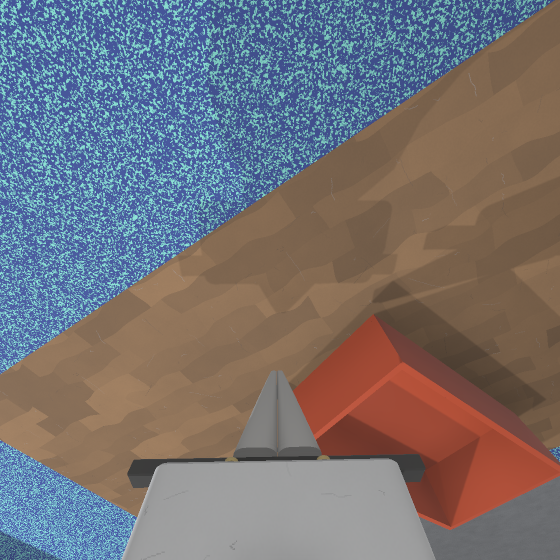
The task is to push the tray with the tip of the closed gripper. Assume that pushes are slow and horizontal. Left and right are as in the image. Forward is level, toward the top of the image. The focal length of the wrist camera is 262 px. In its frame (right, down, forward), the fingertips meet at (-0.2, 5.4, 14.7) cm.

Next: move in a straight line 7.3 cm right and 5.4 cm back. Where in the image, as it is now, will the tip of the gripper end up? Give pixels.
(388, 435)

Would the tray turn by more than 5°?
No.

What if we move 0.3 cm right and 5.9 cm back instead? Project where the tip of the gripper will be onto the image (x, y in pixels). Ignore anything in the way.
(282, 442)

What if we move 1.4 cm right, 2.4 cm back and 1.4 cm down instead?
(298, 386)
